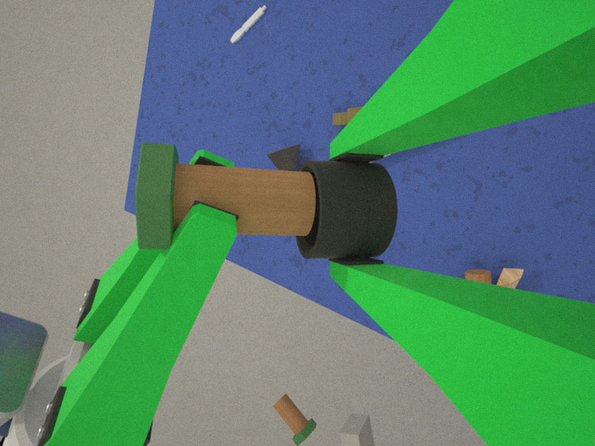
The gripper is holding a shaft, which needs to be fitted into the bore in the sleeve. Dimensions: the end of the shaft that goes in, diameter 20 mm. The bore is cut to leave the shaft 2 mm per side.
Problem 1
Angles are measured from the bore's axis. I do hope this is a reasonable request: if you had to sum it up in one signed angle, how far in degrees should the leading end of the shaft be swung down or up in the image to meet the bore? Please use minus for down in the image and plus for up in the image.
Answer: +2°

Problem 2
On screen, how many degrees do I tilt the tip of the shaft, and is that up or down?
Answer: 2°, up

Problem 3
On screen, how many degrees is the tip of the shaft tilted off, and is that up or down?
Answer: 2°, down

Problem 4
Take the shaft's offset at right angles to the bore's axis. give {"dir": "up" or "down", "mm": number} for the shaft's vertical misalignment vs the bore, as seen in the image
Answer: {"dir": "up", "mm": 2}
